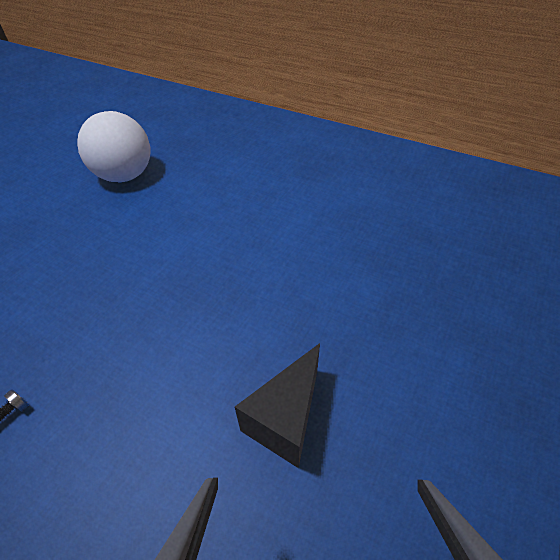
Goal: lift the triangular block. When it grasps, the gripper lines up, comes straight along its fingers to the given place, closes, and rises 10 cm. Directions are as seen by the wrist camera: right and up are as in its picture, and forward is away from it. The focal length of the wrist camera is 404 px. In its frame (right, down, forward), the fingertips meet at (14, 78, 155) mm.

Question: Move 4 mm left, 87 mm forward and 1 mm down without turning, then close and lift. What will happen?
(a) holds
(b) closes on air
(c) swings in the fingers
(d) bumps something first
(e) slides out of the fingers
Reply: a

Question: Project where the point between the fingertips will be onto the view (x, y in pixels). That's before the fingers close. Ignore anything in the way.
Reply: (297, 412)
